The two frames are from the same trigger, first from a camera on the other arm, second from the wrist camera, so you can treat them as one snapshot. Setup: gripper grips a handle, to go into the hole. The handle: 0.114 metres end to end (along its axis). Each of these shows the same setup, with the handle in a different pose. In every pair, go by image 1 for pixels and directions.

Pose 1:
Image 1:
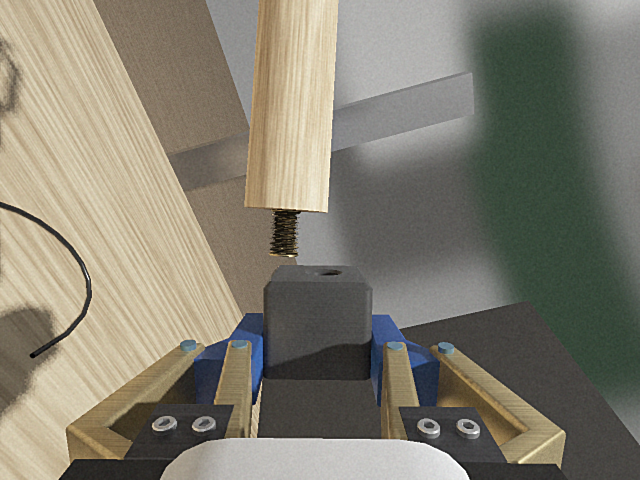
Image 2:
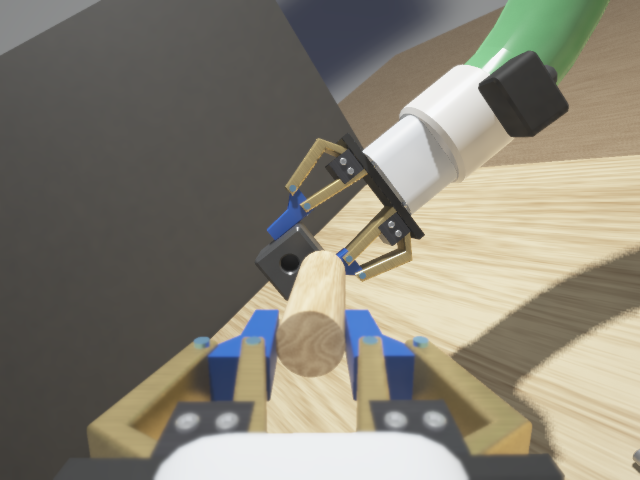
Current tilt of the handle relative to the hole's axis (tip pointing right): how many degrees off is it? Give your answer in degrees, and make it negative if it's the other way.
-3

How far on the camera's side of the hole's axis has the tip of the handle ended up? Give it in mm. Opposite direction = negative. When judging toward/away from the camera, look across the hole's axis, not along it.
16.0

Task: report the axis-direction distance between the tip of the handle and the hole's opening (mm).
8.2

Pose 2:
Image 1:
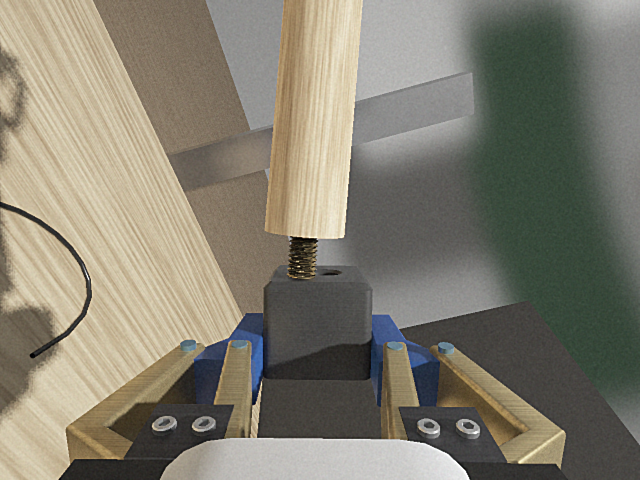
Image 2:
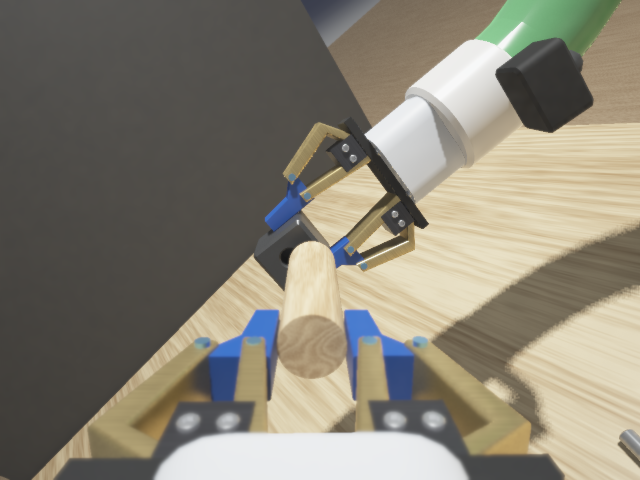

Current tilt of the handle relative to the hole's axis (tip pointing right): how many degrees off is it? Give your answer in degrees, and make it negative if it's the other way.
-4

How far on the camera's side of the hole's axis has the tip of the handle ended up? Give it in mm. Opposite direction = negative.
10.9

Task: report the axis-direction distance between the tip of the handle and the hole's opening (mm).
0.5

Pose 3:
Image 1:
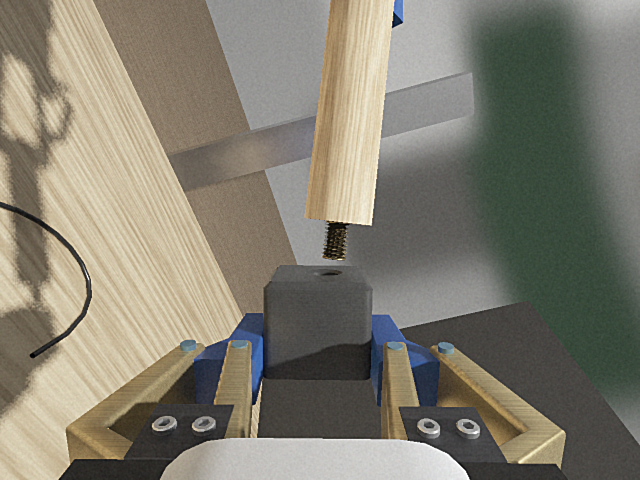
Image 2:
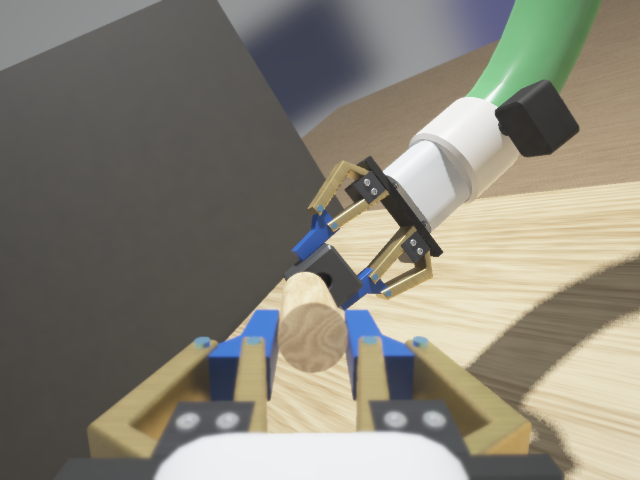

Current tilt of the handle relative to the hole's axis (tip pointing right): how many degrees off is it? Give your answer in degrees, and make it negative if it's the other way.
-5

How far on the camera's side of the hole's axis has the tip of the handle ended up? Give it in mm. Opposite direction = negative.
-12.4

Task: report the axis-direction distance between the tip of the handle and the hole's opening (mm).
3.2

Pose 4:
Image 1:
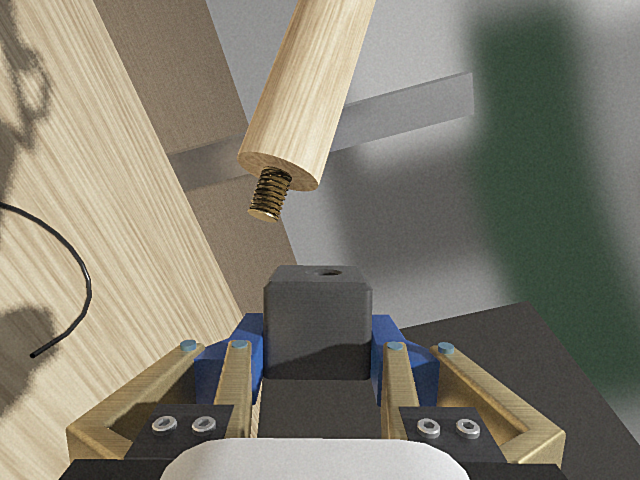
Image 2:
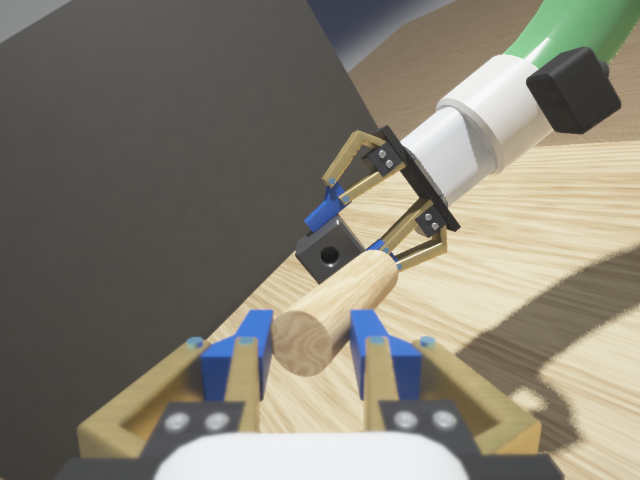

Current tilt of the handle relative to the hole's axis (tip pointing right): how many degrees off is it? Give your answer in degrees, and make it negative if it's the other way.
-17

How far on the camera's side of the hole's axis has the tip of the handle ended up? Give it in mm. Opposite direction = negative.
21.9

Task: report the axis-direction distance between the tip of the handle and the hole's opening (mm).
20.8
